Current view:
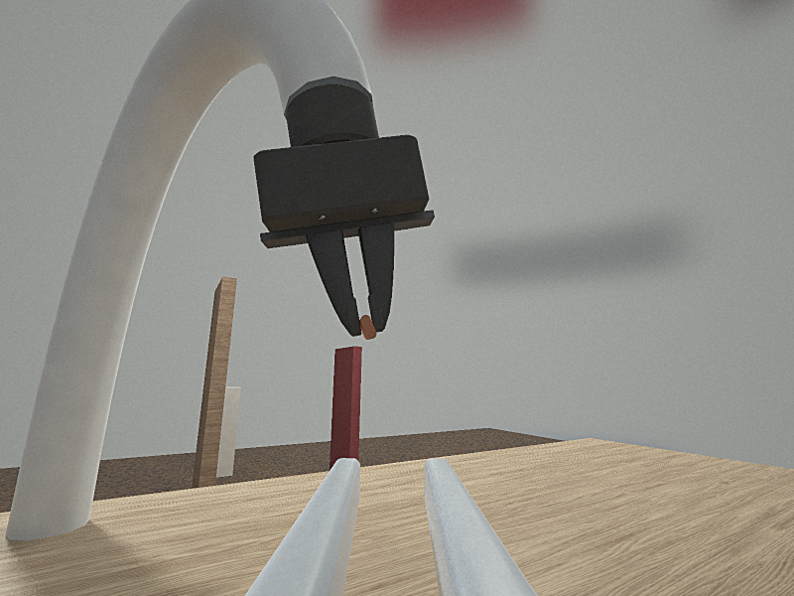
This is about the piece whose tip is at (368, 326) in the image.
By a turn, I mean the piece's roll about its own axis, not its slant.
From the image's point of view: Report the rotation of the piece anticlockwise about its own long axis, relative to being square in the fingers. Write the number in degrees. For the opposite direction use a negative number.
13
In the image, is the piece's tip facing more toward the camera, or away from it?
toward
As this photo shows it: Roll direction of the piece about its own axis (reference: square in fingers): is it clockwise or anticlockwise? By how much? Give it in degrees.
anticlockwise, 13 deg
